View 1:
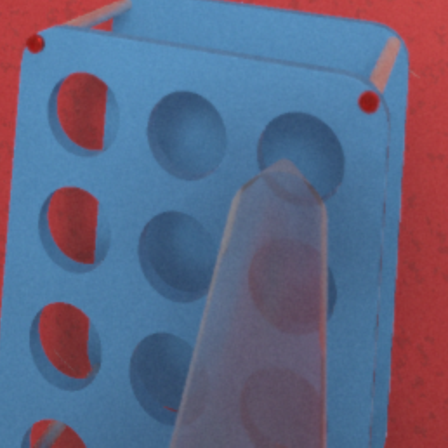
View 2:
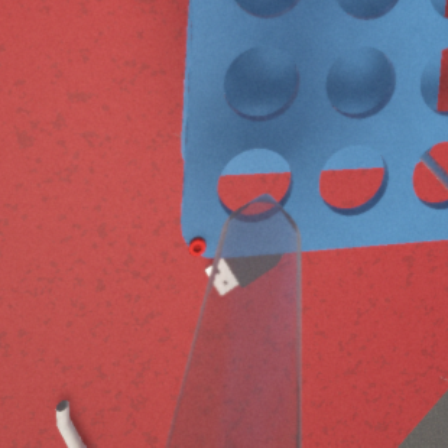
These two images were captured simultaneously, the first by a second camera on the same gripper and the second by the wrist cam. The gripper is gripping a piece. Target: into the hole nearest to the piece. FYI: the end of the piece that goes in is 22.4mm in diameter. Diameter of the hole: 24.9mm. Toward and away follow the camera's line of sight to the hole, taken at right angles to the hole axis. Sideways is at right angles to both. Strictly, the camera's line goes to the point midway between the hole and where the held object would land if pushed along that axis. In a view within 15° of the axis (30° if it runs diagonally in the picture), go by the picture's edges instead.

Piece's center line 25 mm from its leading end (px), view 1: (276, 235)
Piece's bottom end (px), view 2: (265, 202)
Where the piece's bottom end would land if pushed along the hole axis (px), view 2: (261, 187)
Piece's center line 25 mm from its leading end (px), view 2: (258, 254)
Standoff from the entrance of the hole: 8.2 mm
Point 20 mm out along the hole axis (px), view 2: (265, 224)
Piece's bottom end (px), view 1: (284, 169)
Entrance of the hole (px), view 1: (300, 158)
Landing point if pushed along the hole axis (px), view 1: (293, 154)
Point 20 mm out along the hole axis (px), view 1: (277, 199)
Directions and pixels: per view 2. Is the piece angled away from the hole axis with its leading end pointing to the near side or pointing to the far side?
Far side
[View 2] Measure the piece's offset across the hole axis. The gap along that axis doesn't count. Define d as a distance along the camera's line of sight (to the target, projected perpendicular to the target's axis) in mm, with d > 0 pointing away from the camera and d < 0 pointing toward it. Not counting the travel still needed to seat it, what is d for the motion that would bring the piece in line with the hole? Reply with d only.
-1.3
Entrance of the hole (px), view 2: (255, 185)
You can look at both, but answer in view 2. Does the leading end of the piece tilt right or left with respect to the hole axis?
Right
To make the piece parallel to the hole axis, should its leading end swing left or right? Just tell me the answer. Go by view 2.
Left
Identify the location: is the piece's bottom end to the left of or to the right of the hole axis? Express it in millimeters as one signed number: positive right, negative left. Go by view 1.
-2.1
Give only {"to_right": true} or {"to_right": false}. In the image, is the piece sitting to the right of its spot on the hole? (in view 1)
{"to_right": false}
